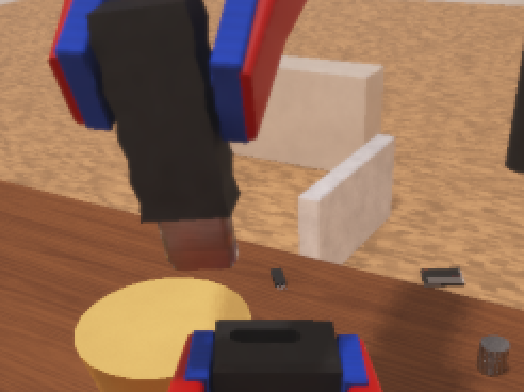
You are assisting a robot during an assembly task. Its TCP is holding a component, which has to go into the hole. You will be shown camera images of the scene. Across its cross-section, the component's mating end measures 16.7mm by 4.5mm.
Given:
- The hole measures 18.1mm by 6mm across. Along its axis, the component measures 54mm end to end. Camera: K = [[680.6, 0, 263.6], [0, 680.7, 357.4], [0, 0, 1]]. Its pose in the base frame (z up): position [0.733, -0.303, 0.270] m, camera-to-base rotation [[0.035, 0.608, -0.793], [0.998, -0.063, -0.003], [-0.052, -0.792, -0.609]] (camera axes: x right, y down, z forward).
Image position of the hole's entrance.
[265, 335]
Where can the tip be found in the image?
[204, 265]
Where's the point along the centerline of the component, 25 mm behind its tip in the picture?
[180, 159]
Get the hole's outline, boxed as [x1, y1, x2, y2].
[229, 328, 301, 342]
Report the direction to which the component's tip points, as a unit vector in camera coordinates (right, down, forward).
[0.15, 0.78, 0.61]
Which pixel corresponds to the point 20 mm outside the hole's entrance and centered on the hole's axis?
[268, 266]
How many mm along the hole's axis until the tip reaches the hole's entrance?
23 mm
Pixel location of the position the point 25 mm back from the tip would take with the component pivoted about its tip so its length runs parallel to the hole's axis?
[202, 157]
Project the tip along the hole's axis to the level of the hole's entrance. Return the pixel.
[206, 345]
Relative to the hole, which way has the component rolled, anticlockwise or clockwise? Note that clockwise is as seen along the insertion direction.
clockwise
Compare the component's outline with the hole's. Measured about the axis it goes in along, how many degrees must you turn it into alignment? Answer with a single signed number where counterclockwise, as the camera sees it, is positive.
+11 degrees
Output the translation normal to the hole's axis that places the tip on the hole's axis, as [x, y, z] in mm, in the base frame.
[-4.4, 14.6, -1.3]
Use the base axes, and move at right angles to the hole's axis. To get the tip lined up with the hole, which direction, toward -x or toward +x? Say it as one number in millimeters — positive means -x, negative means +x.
4
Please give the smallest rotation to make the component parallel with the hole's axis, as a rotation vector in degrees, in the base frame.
[-10, -1, 0]
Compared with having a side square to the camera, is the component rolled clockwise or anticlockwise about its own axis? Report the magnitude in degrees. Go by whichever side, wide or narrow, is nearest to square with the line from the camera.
20° clockwise
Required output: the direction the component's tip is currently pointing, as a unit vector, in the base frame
[-0.01, 0.10, -1.00]
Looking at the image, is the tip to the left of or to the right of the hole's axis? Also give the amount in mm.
15 mm left
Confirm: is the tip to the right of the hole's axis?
no
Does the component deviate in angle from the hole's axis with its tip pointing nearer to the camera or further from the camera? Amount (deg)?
1° further
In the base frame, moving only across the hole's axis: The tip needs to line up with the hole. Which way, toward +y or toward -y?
+y
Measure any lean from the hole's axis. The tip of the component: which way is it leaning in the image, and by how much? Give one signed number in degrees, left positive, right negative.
-10°
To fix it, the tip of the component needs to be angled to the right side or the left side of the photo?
It needs to be angled to the left side.
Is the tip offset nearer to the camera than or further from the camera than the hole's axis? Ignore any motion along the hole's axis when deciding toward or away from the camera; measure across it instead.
nearer
